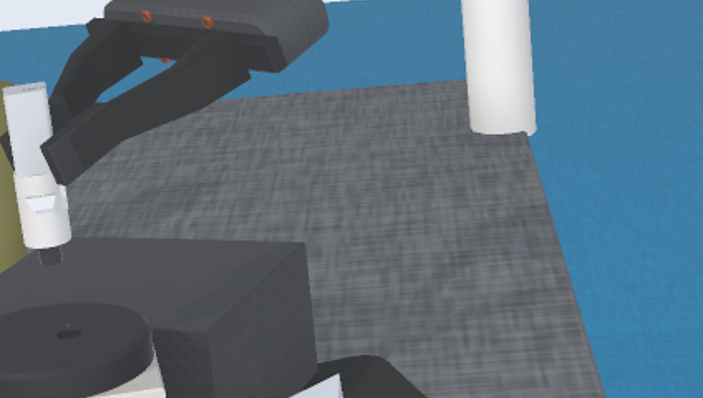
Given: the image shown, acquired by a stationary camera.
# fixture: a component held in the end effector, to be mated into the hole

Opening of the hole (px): x=68, y=333
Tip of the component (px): x=51, y=262
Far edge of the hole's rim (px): x=68, y=329
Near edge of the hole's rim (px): x=69, y=337
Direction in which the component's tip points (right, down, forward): [0.12, 0.96, 0.25]
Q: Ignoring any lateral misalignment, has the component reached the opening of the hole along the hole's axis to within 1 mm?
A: No
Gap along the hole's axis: 29 mm
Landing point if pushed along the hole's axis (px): x=62, y=340
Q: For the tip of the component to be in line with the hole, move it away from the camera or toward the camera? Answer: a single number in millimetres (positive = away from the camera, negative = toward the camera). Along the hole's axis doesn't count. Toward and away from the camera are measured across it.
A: 7
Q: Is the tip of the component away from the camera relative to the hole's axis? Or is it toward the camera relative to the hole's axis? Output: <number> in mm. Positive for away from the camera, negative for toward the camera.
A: -7
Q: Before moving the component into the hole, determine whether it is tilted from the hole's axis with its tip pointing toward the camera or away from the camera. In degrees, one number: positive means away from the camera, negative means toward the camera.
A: 0
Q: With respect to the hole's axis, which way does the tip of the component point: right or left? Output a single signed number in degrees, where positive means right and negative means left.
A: 1
